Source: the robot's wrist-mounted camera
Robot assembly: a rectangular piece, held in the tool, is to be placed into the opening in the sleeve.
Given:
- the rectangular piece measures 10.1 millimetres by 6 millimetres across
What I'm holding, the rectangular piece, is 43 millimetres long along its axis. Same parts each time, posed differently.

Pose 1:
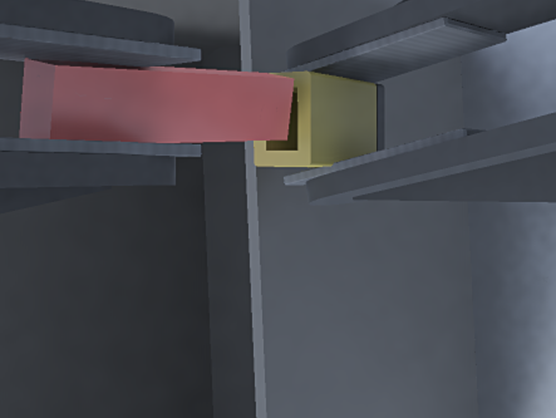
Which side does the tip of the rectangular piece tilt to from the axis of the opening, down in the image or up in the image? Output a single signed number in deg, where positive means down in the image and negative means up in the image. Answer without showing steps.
-4
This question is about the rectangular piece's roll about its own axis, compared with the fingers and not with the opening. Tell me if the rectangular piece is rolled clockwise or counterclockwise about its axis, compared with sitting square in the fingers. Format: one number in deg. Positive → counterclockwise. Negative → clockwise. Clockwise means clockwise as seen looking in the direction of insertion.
-12
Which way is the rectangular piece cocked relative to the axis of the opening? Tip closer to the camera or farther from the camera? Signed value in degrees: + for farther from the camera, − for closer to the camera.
-5
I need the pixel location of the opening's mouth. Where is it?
(281, 119)
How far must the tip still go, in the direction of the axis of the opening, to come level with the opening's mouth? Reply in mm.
1.4 mm

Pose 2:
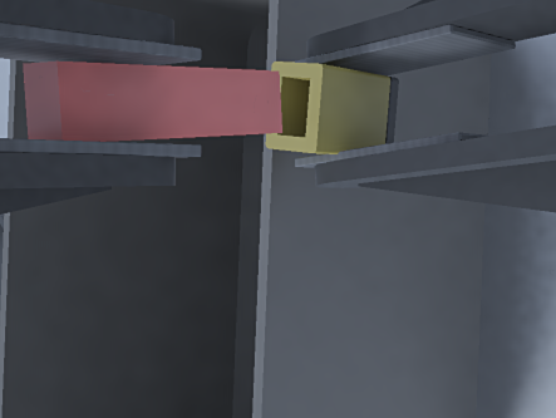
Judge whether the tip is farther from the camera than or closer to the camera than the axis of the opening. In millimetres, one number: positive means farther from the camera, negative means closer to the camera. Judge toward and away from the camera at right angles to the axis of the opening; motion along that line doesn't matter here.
-2.5
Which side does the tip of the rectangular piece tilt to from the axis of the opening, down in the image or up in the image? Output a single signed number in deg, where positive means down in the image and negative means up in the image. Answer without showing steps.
-4
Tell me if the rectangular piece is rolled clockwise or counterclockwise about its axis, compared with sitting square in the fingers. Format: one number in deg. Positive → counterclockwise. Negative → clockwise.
0
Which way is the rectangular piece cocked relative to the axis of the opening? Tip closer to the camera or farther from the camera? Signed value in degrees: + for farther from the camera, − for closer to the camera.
3
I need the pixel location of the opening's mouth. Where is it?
(293, 106)
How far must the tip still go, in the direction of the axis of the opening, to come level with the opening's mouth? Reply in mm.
9.9 mm

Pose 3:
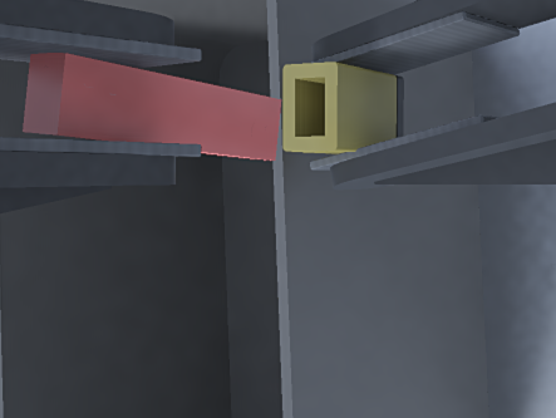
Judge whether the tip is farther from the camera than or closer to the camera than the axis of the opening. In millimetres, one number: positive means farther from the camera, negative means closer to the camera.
0.0
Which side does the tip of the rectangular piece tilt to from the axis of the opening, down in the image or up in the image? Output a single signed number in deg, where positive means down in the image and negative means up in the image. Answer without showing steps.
3
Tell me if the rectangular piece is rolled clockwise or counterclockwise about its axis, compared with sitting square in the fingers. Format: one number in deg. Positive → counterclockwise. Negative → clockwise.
-5
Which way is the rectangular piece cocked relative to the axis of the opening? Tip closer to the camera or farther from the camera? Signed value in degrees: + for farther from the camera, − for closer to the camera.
-1
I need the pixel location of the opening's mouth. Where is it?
(309, 107)
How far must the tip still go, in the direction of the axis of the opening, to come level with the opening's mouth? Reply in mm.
12.2 mm

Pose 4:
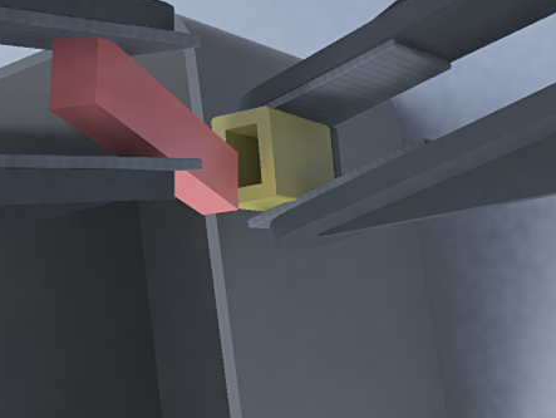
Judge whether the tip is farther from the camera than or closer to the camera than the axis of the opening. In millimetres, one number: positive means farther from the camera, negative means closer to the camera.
0.8
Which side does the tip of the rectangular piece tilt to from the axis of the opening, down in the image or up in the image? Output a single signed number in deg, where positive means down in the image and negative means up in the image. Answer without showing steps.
15
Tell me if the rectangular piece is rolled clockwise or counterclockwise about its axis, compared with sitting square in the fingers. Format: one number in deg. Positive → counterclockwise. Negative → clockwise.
9
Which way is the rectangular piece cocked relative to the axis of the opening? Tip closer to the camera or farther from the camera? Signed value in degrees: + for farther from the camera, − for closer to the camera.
8
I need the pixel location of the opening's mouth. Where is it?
(243, 156)
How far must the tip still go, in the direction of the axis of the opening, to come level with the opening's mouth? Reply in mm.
3.6 mm
